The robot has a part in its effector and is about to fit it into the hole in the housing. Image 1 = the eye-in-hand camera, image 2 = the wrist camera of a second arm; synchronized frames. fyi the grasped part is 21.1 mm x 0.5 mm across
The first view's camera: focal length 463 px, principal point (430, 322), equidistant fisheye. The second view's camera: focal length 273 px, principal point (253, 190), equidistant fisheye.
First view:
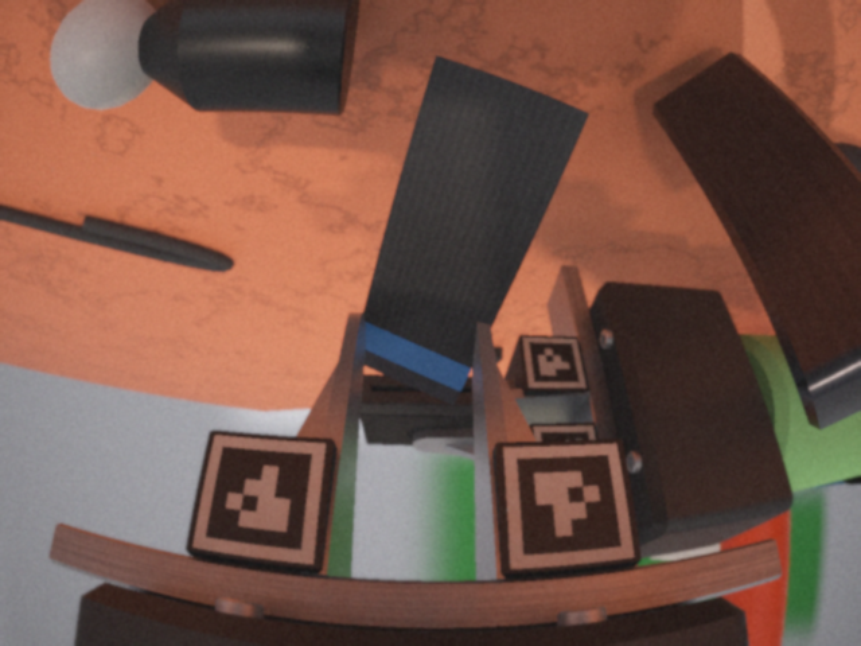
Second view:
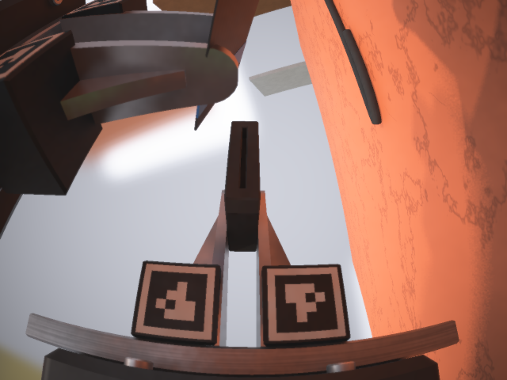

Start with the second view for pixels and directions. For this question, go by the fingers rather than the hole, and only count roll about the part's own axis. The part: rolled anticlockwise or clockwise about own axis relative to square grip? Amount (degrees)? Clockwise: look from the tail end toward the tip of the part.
clockwise, 17°
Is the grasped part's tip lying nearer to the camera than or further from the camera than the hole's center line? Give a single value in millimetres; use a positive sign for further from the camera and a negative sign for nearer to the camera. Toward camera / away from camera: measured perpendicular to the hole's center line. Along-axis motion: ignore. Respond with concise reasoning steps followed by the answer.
The second view: tip at (217, 98), hole at (243, 153)
The first view: tip at (402, 381), hole at (421, 389)
Let g be the gap along the axis, d the offset away from the second view's camera, and s the offset to the right in the second view
s ≈ -5.7 mm
In the second view it looks 12.3 mm out along the axis: 0.75 g + 0.66 d + 0.04 s = 12.3
In the first view it looks -3.6 mm across the axis (right is positive): -1.0 d - 0.07 s = -3.6
Solving: g = 13.2 mm, d = 4.0 mm
Answer: 4.0
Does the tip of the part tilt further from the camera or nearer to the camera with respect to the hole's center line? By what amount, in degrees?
further, 16°
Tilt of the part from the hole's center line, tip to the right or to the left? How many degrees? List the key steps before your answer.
Tip at (217, 98)
20 mm back along its center line: (236, 21)
If it were straight, that would be at (213, 9)
The difference has a component of 23.1 px to the right
At about 5.65 px/mm, that's 23.1 / 5.65 = 4.1 mm
Its tail end leans asin(4.1 / 20) = 12° that way, so its tip points to the left
Answer: left, 12°
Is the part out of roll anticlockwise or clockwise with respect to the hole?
clockwise
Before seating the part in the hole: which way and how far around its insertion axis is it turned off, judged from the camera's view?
clockwise 19°
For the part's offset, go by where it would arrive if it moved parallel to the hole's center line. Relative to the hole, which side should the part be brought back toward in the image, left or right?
Right
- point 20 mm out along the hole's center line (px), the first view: (422, 335)
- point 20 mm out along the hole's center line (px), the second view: (244, 78)
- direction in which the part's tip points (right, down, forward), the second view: [-0.25, 0.41, 0.88]
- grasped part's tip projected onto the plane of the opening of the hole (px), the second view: (220, 143)
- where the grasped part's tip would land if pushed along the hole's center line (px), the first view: (404, 413)
